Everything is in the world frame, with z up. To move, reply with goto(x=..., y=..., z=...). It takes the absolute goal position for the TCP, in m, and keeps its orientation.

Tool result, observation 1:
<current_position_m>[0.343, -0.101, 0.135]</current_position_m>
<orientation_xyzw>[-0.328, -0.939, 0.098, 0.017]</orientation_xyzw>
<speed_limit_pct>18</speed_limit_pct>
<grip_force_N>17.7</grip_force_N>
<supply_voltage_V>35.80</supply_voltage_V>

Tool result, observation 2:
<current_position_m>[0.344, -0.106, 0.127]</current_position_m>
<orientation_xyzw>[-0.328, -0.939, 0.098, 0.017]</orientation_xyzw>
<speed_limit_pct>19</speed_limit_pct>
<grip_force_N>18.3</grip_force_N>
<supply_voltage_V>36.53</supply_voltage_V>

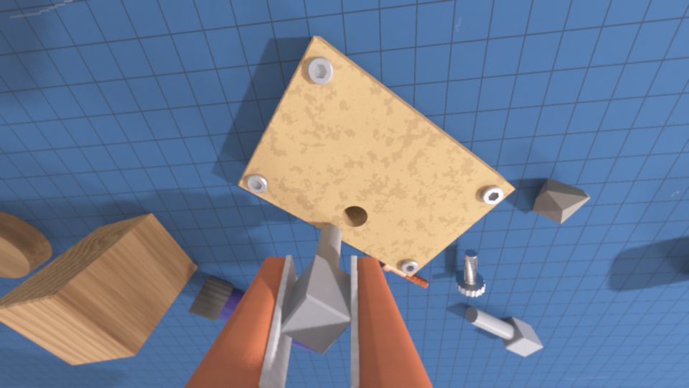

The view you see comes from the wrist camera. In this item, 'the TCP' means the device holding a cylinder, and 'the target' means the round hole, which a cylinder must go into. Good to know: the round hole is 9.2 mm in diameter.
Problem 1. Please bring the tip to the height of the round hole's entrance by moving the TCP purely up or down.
goto(x=0.344, y=-0.106, z=0.125)
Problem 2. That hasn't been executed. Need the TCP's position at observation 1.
[0.343, -0.101, 0.135]
